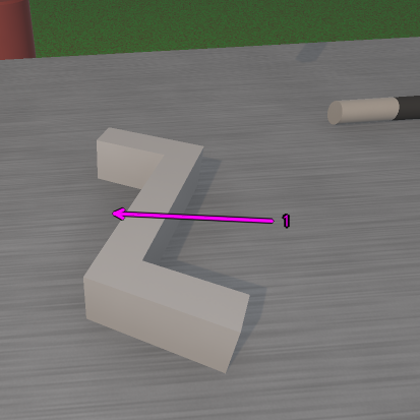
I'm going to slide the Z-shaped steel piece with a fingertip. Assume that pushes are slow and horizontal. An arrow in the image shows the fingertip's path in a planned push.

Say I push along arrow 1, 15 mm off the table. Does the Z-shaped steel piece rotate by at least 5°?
Yes.
